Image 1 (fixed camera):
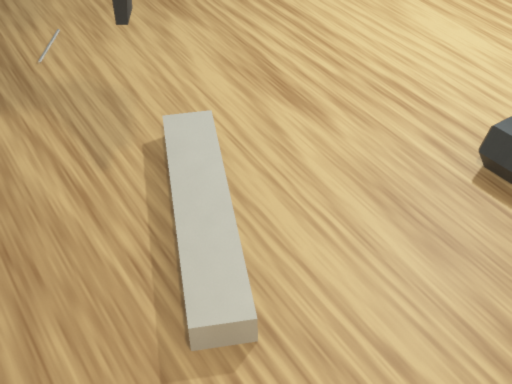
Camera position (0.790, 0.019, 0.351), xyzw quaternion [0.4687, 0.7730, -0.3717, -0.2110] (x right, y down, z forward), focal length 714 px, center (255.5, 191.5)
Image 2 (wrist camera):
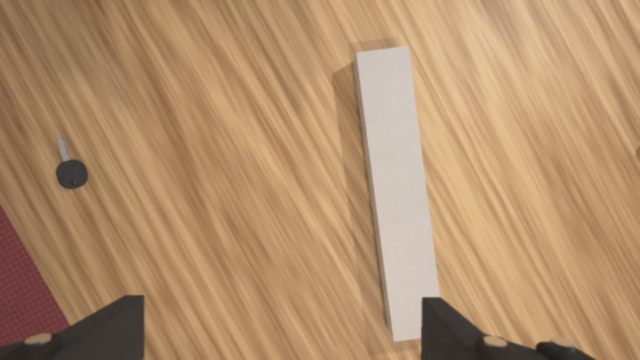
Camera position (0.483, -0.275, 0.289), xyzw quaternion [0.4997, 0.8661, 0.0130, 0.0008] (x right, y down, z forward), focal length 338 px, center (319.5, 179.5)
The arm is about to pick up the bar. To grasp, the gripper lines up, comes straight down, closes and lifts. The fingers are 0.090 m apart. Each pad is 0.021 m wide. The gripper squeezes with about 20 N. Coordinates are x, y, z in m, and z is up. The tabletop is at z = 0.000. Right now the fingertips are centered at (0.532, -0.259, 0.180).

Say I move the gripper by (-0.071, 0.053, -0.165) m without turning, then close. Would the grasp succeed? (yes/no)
yes

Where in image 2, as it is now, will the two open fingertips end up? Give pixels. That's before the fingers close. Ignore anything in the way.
(347, 190) and (458, 191)

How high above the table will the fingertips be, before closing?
0.015 m

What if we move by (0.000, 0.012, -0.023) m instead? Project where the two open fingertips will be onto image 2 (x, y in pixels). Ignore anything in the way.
(201, 315) and (429, 316)

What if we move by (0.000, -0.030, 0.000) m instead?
(63, 281) and (342, 283)
